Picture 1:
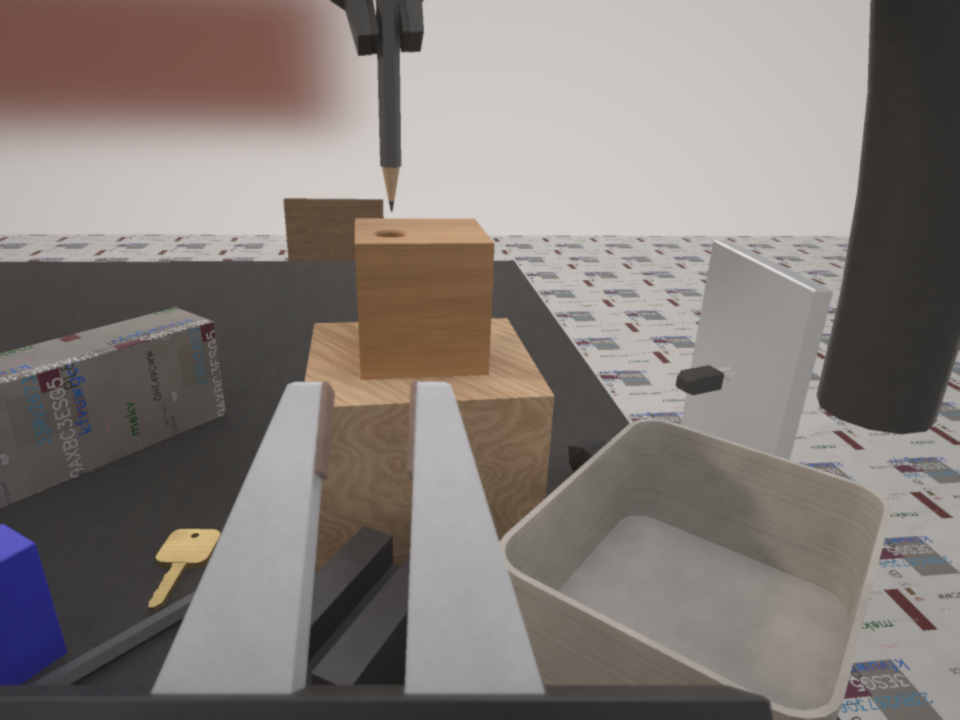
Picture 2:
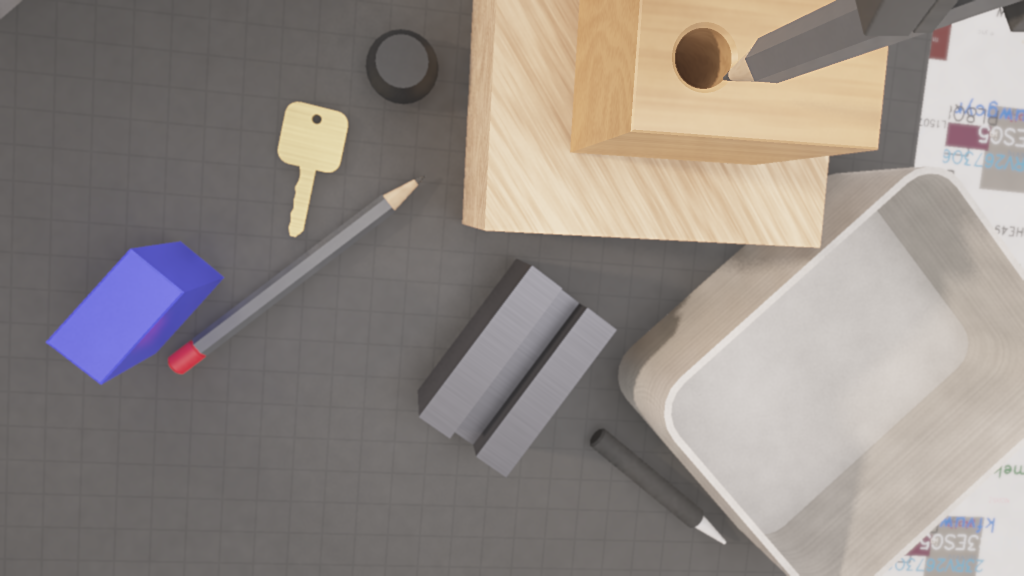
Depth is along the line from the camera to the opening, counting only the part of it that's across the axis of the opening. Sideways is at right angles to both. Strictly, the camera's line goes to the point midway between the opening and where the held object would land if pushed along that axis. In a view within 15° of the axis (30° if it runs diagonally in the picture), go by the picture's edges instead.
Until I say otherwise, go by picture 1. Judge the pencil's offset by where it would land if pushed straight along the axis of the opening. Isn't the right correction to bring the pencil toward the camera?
No
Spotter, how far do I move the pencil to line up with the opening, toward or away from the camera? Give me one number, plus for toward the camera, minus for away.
-6 mm
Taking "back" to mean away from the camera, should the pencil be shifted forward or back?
back
